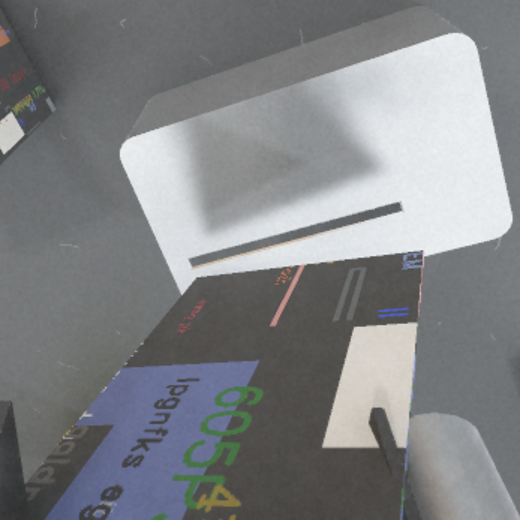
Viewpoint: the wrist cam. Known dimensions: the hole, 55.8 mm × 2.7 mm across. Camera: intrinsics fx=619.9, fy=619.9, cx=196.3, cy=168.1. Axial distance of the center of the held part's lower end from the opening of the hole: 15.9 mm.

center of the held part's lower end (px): [301, 266]
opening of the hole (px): [291, 236]
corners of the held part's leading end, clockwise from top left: [202, 276], [416, 250], [417, 254], [203, 279]
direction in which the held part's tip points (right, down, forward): [0.36, -0.28, 0.89]
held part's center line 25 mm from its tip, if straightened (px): [307, 336]
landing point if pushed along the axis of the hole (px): [298, 231]
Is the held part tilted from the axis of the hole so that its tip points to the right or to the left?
right
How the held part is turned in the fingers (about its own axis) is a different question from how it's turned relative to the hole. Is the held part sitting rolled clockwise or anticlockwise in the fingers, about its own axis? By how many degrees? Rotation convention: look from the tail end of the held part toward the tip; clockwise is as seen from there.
18 degrees anticlockwise
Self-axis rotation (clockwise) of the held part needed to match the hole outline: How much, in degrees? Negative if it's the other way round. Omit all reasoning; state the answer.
-2
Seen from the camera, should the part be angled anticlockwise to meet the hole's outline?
Yes
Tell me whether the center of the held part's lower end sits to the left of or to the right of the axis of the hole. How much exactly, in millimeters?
2.1 mm right
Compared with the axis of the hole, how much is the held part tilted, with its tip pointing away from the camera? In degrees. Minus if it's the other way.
+8
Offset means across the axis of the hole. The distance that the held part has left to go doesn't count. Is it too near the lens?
Yes
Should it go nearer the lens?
No
